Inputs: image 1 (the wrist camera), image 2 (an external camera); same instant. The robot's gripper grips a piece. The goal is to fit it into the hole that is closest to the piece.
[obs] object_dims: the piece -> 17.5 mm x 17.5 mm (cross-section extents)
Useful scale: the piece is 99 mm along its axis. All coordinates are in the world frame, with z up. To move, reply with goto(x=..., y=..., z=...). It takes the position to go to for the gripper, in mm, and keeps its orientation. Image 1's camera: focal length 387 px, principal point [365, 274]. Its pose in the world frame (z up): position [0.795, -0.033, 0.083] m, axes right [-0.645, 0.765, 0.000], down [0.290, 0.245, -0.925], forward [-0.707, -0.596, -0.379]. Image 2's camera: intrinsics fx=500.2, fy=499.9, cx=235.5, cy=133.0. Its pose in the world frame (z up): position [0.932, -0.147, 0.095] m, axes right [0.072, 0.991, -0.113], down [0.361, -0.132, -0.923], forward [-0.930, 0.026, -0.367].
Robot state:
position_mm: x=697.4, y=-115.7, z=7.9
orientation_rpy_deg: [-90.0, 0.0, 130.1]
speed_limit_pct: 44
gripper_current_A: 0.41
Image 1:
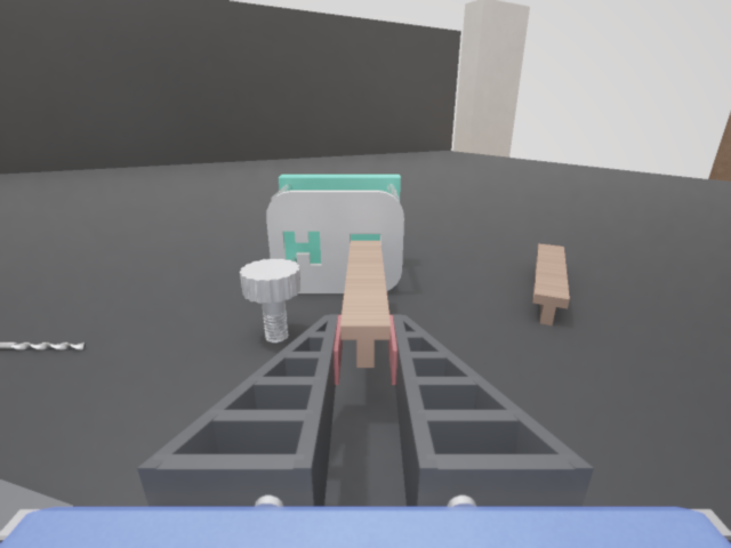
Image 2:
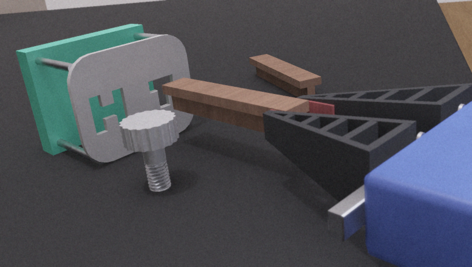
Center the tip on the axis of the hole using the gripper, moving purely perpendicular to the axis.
goto(x=697.4, y=-115.7, z=7.6)
